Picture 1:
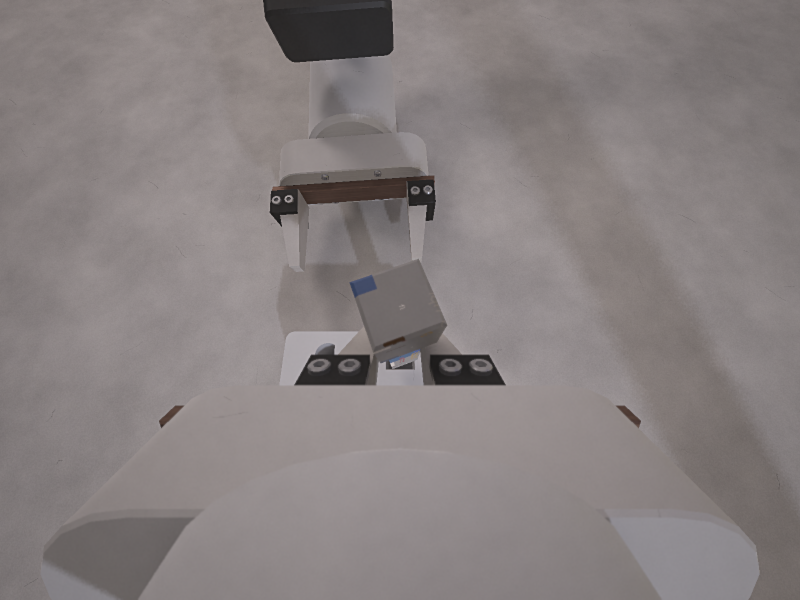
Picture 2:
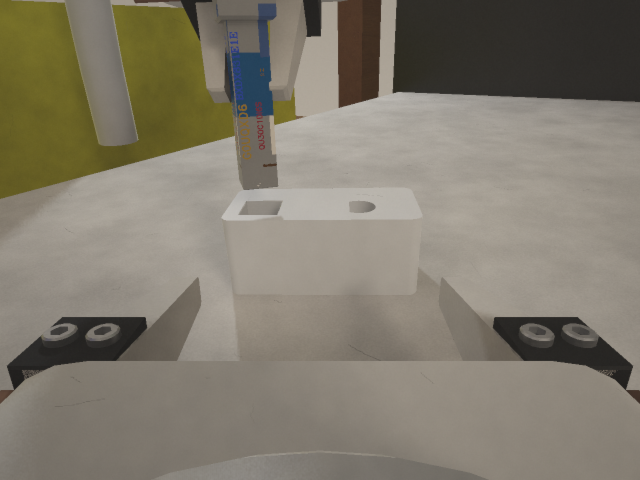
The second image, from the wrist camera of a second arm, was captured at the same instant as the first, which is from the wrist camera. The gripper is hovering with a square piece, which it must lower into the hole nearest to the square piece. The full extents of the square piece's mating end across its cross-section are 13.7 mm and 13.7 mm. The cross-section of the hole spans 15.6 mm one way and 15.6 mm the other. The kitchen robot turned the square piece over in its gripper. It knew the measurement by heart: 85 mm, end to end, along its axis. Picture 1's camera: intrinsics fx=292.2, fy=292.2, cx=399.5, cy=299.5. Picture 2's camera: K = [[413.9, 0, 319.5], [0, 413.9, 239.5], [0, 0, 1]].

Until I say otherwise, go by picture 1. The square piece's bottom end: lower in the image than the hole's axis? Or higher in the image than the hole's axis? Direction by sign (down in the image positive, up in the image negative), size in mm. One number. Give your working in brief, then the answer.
Tip at (400, 351), hole at (400, 355)
Gap along the axis ≈ 10.2 mm
Pushed straight in, it lands at (400, 355)
Its miss has a component of 0.2 px down in the image
Scale that way ≈ 1.8 px/mm
Offset = 0.2 / 1.8 = 0.1 mm
=> 0.1
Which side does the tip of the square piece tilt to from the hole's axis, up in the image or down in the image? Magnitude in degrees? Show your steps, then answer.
Tip at (400, 351)
50 mm back along its center line: (399, 331)
If it were straight, that would be at (399, 326)
The difference has a component of 5.4 px down in the image
At about 2.67 px/mm, that's 5.4 / 2.67 = 2.0 mm
Its top leans asin(2.0 / 50) = 2° that way, so its tip points up in the image
=> 2° up
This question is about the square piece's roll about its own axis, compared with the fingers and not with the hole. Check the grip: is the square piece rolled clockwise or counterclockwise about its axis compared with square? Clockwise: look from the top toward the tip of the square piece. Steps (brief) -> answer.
Across its tip, its midline runs from (388, 356) to (412, 347)
Square in the fingers, that would run from (387, 352) to (413, 351)
So it's rolled about 20° counterclockwise
=> counterclockwise
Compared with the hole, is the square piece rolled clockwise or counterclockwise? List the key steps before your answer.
Across its tip, its midline runs from (388, 356) to (412, 347)
Matched to the hole, that would run from (387, 352) to (413, 351)
So it's rolled about 20° counterclockwise
=> counterclockwise
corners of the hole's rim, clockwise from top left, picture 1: (386, 341), (413, 341), (414, 369), (385, 369)
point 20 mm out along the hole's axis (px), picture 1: (399, 348)
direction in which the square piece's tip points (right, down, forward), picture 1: [0.01, 0.31, 0.95]
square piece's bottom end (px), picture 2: (258, 184)
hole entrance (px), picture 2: (261, 207)
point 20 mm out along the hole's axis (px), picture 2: (256, 160)
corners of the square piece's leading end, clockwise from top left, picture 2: (239, 181), (271, 178), (278, 186), (243, 190)
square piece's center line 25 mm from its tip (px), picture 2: (253, 121)
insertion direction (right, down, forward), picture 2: [0.03, 0.90, 0.44]
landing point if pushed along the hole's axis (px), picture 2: (260, 207)
